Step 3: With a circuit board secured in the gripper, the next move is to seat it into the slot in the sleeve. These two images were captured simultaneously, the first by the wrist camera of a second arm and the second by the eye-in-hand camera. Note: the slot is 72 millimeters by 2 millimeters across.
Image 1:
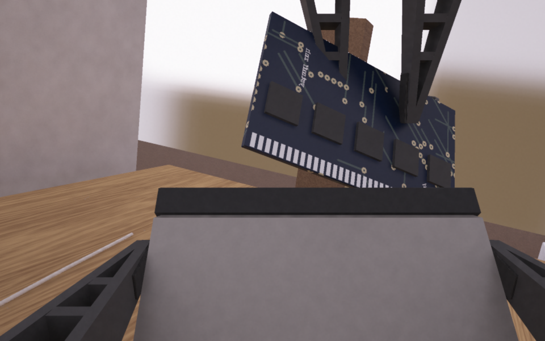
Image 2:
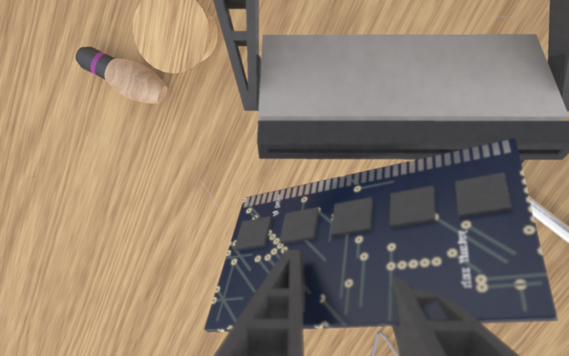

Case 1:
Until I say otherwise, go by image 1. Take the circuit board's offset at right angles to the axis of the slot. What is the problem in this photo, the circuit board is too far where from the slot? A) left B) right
B
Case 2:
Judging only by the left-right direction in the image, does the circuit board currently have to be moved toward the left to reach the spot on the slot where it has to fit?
Yes
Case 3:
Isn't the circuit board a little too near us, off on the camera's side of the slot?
No
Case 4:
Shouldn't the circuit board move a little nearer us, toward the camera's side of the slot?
Yes
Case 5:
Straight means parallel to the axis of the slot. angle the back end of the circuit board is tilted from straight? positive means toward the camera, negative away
+8°
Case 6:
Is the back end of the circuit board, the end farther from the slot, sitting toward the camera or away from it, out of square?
Toward the camera
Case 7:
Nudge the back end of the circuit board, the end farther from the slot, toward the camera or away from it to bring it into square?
Away from it
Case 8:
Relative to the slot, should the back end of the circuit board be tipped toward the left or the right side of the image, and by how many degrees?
Toward the left side, 11 degrees
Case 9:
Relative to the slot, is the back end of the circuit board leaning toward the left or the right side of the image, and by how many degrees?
Toward the right side, 11 degrees
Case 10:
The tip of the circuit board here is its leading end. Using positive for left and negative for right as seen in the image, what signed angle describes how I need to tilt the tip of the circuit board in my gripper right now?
-11°
